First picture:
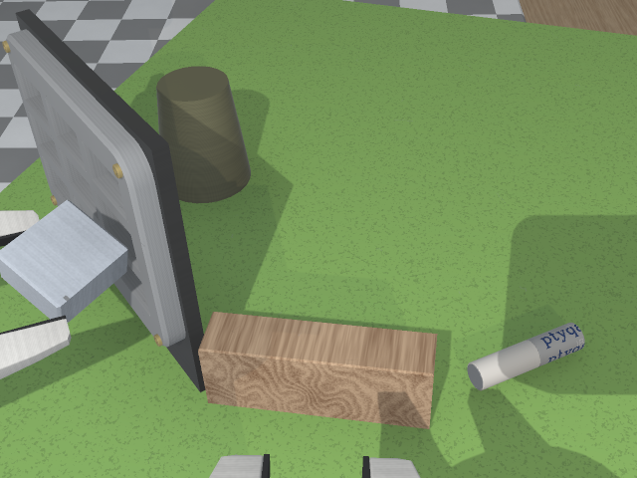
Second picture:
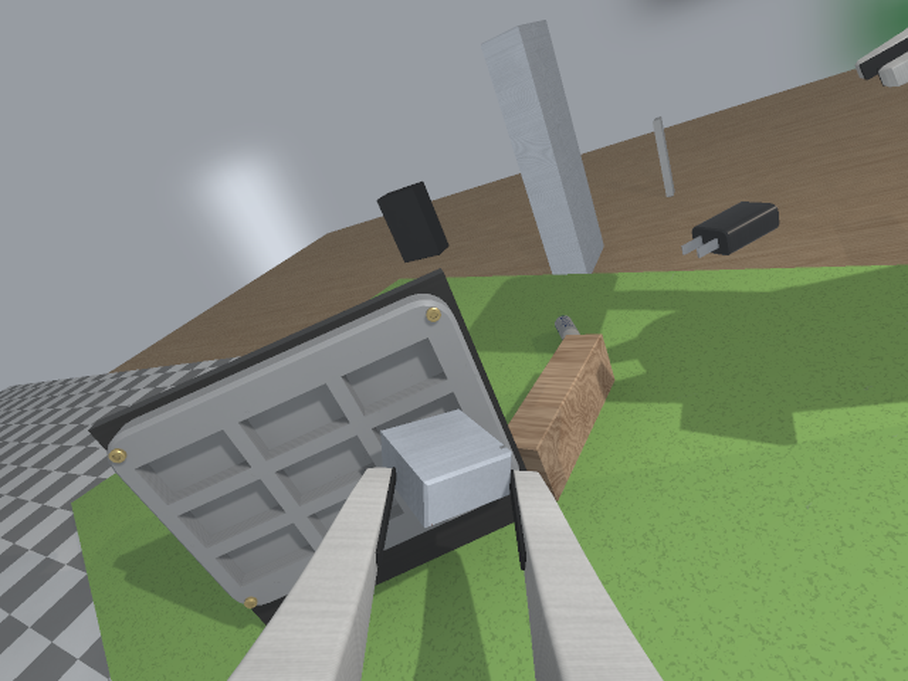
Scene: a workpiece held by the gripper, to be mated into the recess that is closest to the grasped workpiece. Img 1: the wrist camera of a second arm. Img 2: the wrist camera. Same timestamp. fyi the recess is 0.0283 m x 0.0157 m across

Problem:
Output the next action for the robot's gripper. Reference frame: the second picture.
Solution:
Swing the workpiece's back end 20 deg left, pivoting on its leading end. Roll it 23 deg counterclockwise, as seen from its back end. Move the workpiece 0.001 m right. Then slide it straight in.
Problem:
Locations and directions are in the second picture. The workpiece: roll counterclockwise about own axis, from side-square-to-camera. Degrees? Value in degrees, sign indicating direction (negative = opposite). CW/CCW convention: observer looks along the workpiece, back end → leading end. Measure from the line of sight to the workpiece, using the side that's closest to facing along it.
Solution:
-35
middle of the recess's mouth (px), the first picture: (117, 231)
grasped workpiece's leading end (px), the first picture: (99, 234)
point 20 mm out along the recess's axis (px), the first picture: (58, 255)
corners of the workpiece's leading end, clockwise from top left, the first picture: (70, 201), (127, 247), (126, 267), (71, 222)
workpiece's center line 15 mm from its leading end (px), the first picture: (64, 263)
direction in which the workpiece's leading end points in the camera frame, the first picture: [0.59, -0.60, 0.55]
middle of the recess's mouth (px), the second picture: (422, 428)
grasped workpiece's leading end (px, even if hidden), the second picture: (420, 438)
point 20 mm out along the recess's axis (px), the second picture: (431, 467)
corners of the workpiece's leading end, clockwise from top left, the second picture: (382, 431), (455, 411), (455, 444), (384, 467)
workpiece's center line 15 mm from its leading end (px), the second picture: (444, 462)
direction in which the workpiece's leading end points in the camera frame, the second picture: [-0.50, -0.29, 0.81]
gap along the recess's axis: 0.006 m
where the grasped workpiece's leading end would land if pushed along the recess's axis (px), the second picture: (418, 428)
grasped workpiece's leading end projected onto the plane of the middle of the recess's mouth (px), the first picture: (115, 228)
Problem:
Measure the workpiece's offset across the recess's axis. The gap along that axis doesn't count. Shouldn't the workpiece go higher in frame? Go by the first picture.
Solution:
No
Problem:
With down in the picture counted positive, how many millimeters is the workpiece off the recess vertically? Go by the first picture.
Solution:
-1 mm
